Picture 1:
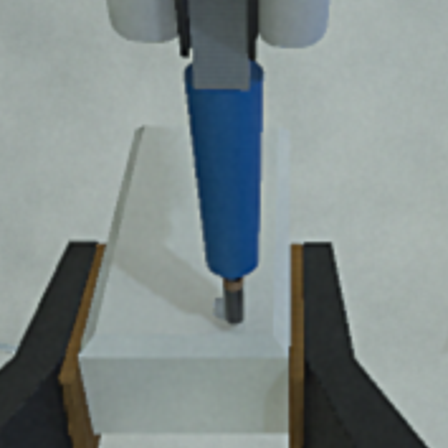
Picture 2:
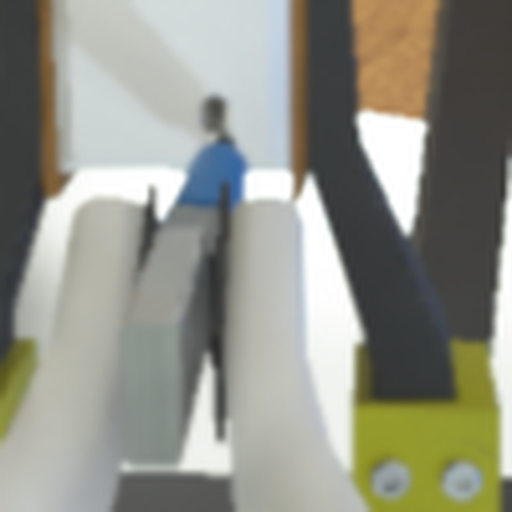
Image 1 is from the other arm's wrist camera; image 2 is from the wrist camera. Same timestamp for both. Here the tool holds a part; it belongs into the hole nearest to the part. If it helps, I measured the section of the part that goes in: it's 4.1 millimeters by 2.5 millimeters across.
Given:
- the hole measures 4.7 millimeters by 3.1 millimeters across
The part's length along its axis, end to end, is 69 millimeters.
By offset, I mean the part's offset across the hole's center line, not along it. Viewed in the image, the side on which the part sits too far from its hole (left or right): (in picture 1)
Right
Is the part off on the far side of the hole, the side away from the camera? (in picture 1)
No
